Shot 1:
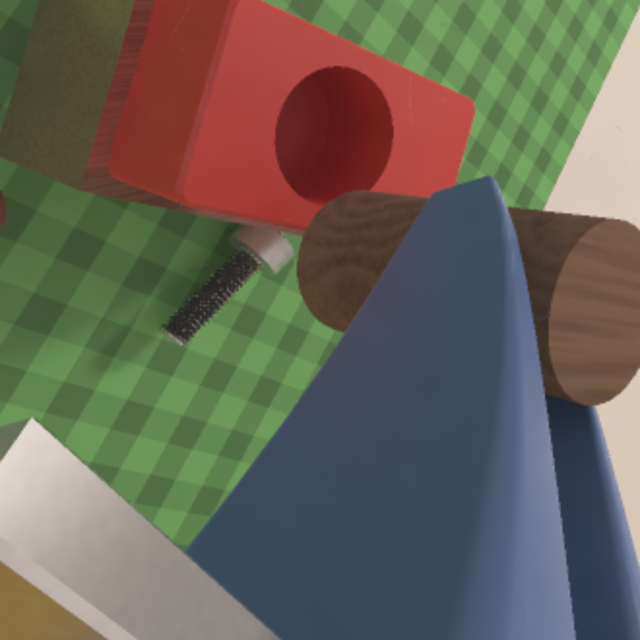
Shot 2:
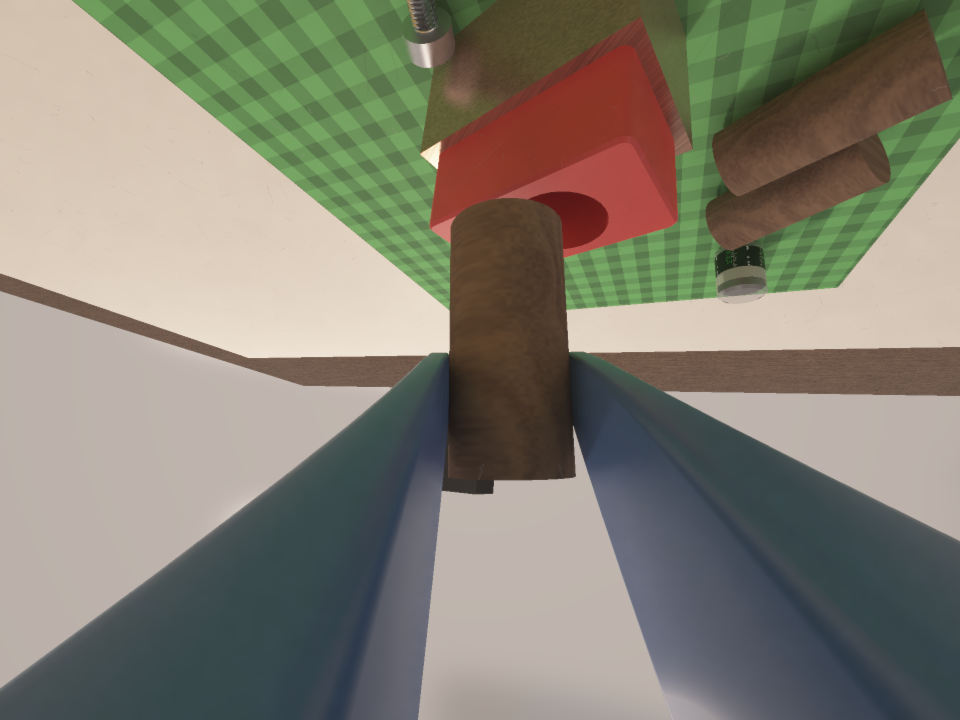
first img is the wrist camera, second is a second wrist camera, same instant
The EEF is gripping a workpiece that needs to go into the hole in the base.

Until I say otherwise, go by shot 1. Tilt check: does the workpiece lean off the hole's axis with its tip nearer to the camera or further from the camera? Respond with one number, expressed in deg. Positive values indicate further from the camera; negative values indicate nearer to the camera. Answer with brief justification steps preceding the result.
If it were straight, the workpiece would be seen about 41° from end-on
It's seen about 38° from end-on
Its rear end leans 41 - 38 = 3° nearer to the camera, so its tip points further from the camera
Answer: 3
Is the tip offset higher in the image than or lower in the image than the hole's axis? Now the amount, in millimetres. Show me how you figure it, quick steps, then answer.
Tip at (360, 261), hole at (338, 137)
Gap along the axis ≈ 16.6 mm
Pushed straight in, it lands at (315, 245)
Its miss has a component of 109.5 px toward the bottom of the picture
Scale that way ≈ 4.31 px/mm
Offset = 109.5 / 4.31 = 25.4 mm
Answer: Lower, 25.4 mm
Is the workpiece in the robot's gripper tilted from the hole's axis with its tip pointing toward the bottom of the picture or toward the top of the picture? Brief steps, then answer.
Tip at (360, 261)
50 mm back along its center line: (530, 296)
If it were straight, that would be at (531, 324)
The difference has a component of 27.5 px toward the top of the picture
At about 5.51 px/mm, that's 27.5 / 5.51 = 5.0 mm
Its rear end leans asin(5.0 / 50) = 6° that way, so its tip points toward the bottom of the picture
Answer: Down
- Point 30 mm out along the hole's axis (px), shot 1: (425, 157)
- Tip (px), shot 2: (505, 231)
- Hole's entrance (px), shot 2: (558, 223)
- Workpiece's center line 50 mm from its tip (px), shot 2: (509, 406)
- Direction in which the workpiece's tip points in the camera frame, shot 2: [-0.01, -0.98, 0.22]
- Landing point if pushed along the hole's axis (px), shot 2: (509, 182)
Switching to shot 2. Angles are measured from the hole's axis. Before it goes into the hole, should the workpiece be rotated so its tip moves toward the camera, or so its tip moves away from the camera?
It should be rotated so its tip moves away from the camera.
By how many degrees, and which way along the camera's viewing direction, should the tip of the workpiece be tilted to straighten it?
3° away from the camera
